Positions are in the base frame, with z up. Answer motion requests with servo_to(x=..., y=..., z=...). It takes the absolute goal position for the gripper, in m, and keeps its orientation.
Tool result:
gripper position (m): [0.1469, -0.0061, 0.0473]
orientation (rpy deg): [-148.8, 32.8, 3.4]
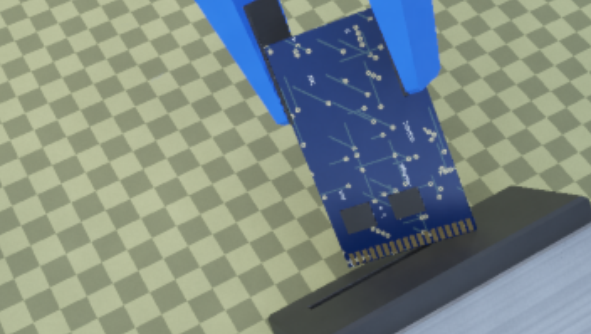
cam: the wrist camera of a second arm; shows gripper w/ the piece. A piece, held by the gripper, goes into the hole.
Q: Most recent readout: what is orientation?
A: [-148.8, 32.8, 3.4]
